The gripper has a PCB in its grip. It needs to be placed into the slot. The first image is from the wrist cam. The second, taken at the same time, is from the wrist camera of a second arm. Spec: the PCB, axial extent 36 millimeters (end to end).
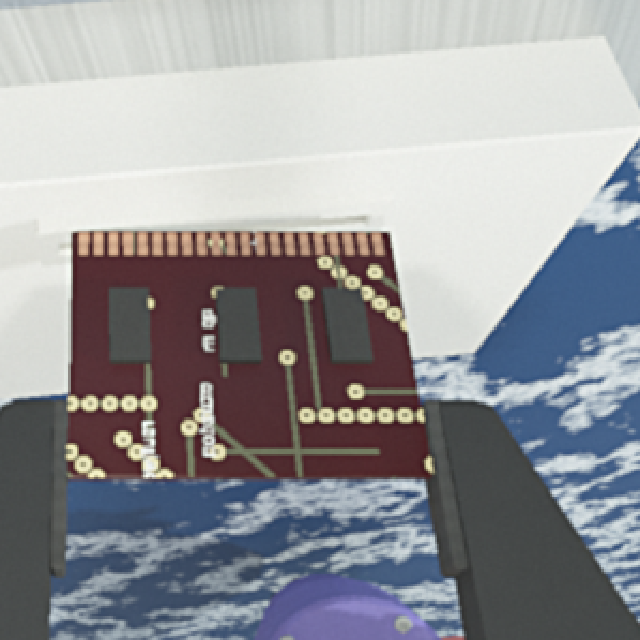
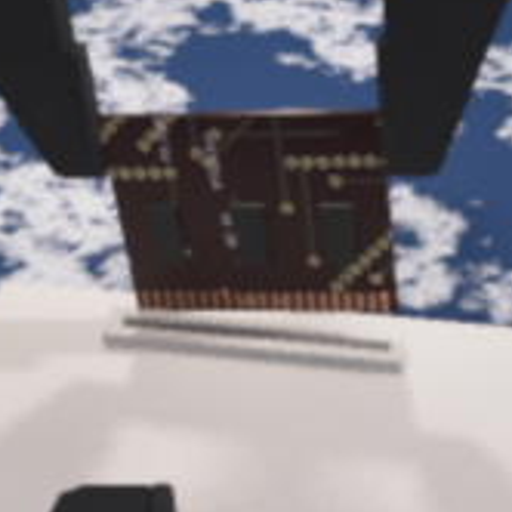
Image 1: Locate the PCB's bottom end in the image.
(229, 233)
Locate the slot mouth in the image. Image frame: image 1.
(214, 234)
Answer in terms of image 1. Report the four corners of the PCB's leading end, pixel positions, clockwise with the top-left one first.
(73, 230), (388, 230), (384, 237), (73, 237)
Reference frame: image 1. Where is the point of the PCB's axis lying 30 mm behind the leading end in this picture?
(245, 433)
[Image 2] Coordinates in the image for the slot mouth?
(254, 332)
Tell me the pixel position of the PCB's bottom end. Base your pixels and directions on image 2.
(266, 309)
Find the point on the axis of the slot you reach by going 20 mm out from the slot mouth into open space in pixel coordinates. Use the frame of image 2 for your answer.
(251, 229)
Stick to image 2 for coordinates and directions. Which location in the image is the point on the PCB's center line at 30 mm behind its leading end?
(242, 148)
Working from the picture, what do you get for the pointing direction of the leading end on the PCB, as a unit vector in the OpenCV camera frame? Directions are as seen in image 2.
[0.12, 0.75, 0.65]
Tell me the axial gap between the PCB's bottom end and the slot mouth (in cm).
0.24 cm
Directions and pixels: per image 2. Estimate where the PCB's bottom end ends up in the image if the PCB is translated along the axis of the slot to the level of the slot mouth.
(267, 321)
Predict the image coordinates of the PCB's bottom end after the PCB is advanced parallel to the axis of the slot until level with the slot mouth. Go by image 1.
(227, 219)
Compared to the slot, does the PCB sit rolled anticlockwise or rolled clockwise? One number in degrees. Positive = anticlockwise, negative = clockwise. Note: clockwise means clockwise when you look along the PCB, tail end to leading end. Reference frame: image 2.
-1
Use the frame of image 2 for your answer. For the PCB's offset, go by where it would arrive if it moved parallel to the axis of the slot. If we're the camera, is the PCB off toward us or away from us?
away from us
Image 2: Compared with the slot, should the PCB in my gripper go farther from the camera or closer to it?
It should go closer to the camera.
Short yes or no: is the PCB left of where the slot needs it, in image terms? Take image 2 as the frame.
No
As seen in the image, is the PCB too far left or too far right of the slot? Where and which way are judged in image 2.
Too far right
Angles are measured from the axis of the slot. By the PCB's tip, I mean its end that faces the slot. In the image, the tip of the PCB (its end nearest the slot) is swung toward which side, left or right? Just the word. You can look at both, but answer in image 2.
right
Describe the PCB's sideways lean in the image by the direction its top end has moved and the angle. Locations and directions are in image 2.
Left, 6°
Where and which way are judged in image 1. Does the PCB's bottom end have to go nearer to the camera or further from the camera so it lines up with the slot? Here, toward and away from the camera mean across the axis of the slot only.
further
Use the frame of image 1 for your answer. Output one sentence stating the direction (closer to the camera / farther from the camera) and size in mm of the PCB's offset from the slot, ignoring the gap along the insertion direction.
The PCB is 2.9 mm closer to the camera.
